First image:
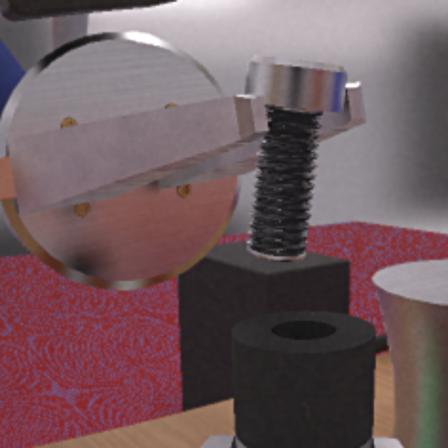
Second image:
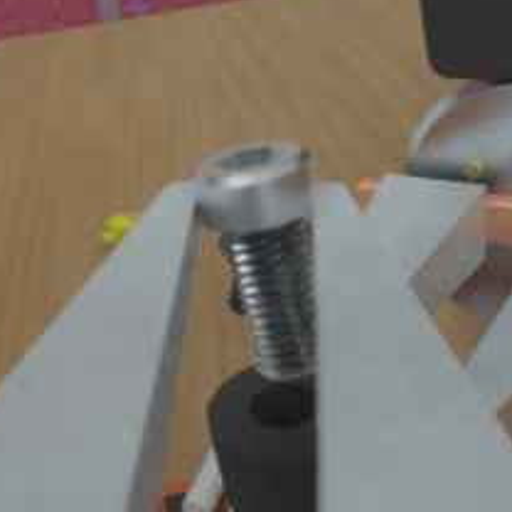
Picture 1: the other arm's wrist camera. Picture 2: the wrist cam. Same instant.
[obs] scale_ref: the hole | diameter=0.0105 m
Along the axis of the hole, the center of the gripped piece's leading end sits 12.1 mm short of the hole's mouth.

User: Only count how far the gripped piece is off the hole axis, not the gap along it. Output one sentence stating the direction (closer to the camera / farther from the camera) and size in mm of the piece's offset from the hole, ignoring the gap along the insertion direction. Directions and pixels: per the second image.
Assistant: The piece is 5 mm closer to the camera.
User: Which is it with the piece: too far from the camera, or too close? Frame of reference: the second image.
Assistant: Too close to the camera, 5 mm.
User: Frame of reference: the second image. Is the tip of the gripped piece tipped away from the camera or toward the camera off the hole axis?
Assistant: toward
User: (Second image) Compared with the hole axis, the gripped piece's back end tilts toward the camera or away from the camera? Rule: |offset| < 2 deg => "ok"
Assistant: away
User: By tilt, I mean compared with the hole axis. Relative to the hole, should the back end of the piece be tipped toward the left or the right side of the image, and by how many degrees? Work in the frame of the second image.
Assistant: Toward the right side, 3 degrees
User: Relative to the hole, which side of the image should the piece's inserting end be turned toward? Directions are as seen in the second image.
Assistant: Left
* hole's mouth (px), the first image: [303, 329]
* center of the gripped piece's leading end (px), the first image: [276, 253]
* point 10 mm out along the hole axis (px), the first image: [303, 269]
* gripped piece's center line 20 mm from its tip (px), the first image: [290, 129]
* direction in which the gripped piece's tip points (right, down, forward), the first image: [-0.12, 0.98, 0.18]
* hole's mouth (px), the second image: [285, 405]
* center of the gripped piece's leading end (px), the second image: [293, 362]
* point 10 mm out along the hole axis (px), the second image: [276, 356]
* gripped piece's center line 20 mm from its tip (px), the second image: [265, 234]
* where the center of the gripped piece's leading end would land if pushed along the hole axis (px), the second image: [302, 423]
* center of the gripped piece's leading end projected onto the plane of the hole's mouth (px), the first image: [276, 325]
